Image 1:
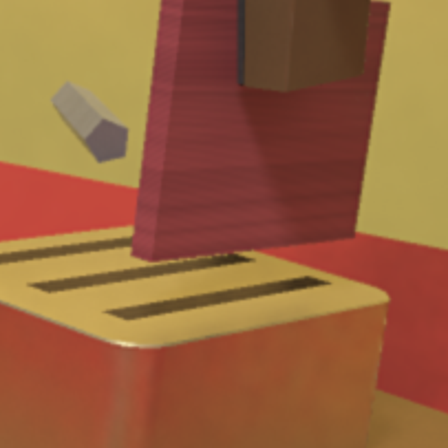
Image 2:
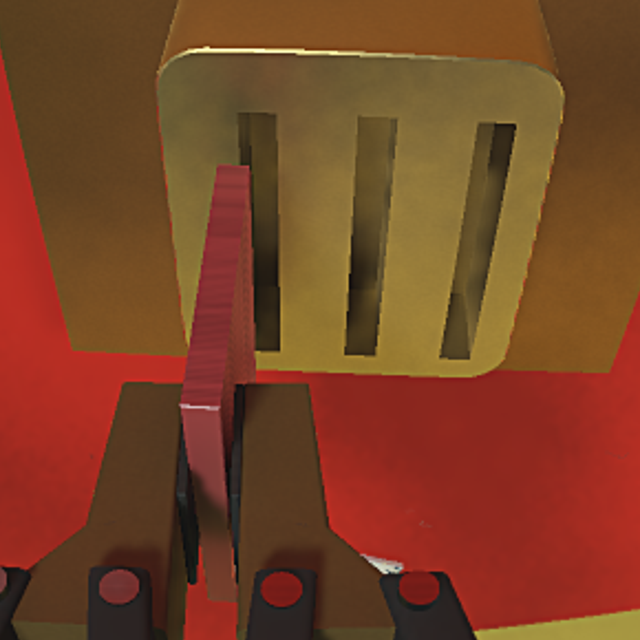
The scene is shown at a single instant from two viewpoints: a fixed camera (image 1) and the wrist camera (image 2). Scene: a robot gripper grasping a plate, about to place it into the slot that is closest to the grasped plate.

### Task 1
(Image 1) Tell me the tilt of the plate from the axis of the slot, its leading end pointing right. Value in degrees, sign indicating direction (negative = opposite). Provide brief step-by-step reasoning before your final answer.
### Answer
Leading end at [249, 247]
20 mm back along its center line: [265, 130]
If it were straight, that would be at [264, 130]
The difference has a component of 0.6 px right
At about 6.0 px/mm, that's 0.6 / 6.0 = 0.1 mm
Its rear end leans asin(0.1 / 20) = 0° that way
Final answer: 0

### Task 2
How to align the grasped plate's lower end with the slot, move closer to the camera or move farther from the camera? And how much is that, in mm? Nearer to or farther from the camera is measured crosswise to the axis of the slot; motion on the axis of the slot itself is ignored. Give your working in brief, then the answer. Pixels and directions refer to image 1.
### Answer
Image 1: leading end at [249, 247], slot at [224, 296]
Image 2: leading end at [239, 291], slot at [261, 246]
Let g be the gap along the axis, d the offset away from image 1's camera, and s the offset to the right in image 1
s ≈ 3.1 mm
In image 1 it looks 8.9 mm out along the axis: 0.97 g + 0.24 d = 8.9
In image 2 it looks -2.8 mm across the axis (right is positive): 0.69 d - 0.72 s = -2.8
Solving: g = 9.4 mm, d = -0.8 mm
Final answer: farther, 0.8 mm

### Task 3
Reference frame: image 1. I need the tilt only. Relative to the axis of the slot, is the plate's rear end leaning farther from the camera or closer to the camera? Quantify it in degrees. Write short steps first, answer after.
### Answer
If it were straight, the plate would be seen about 78° from end-on
It's seen about 78° from end-on
Its rear end leans 78 - 78 = 0°
Final answer: 0 deg

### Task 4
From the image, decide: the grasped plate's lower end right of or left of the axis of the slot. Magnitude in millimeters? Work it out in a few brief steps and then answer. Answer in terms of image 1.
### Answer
Leading end at [249, 247], slot at [224, 296]
Gap along the axis ≈ 9.3 mm
Pushed straight in, it lands at [242, 300]
Its miss has a component of 18.0 px right
Scale that way ≈ 5.81 px/mm
Offset = 18.0 / 5.81 = 3.1 mm
Final answer: right, 3.1 mm

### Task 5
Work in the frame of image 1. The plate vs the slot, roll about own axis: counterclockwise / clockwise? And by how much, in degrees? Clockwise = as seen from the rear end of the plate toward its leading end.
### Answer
clockwise, 1 deg
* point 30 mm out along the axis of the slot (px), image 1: [246, 124]
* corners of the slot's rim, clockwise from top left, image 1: [100, 311], [308, 275], [334, 283], [127, 320]
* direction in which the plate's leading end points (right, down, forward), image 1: [-0.12, 0.95, 0.28]
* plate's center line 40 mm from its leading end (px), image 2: [214, 507]
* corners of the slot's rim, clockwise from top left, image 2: [237, 112], [277, 113], [280, 352], [249, 350]
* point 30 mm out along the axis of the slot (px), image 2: [245, 389]
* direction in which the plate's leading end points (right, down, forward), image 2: [0.06, -0.74, 0.67]
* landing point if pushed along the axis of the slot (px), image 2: [244, 251]
